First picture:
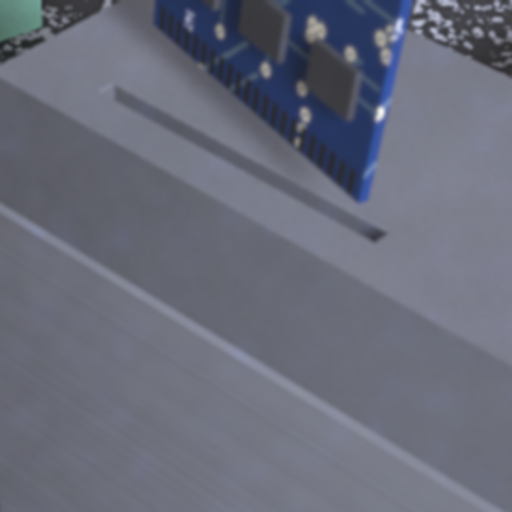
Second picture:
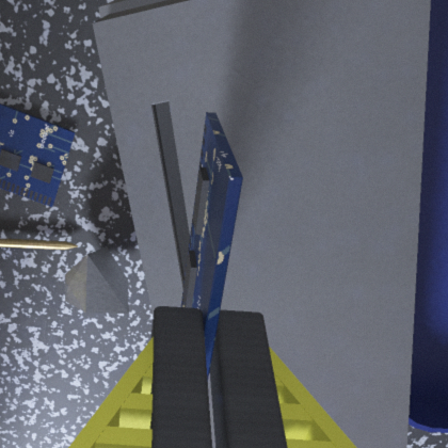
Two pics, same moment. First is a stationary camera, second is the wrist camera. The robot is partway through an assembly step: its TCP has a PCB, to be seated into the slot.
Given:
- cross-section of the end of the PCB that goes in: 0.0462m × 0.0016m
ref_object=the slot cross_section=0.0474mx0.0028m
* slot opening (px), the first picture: (237,158)
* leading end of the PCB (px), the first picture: (253,108)
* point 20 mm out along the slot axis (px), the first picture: (249,23)
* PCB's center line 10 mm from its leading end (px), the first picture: (264,40)
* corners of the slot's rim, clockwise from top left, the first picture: (100,91), (114,83), (388,231), (375,241)
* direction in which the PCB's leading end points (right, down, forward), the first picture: [-0.10, 0.71, 0.70]
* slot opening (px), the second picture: (181,229)
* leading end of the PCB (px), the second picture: (193,242)
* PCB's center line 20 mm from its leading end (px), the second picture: (201,296)
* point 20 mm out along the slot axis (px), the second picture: (180,275)
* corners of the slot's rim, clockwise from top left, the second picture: (152,104), (168,101), (204,330), (191,332)
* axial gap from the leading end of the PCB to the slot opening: 7 mm
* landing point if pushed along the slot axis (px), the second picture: (193,228)
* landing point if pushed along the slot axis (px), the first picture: (249,151)
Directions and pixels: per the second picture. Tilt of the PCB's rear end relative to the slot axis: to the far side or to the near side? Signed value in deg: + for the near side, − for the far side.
-1
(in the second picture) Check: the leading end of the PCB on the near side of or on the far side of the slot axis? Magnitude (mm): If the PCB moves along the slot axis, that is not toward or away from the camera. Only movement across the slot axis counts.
0 mm
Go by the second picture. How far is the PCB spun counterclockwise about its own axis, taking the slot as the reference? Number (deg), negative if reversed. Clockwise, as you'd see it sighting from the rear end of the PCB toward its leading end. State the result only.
-15
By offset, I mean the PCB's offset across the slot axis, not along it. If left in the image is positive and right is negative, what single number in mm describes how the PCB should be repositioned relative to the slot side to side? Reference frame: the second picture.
+2 mm
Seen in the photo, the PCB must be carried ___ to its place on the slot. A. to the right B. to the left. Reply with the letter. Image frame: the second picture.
B
